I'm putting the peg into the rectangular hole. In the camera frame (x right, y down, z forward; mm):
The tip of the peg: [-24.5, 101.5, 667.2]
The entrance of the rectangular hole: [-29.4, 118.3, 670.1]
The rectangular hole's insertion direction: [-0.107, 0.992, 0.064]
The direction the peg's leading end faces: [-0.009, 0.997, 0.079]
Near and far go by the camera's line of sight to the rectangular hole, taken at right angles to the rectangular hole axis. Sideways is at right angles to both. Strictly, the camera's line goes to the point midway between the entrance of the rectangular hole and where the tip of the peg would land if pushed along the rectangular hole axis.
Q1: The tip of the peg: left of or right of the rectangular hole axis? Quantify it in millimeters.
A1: 3.0 mm right
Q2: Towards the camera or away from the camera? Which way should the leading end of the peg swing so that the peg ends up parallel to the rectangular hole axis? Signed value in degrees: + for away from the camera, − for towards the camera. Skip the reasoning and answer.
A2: -0.7
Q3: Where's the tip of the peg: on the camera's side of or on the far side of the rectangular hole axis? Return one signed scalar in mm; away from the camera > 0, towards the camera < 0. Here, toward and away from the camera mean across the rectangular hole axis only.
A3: -1.9
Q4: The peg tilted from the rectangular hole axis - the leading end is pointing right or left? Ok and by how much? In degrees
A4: 5.6° right
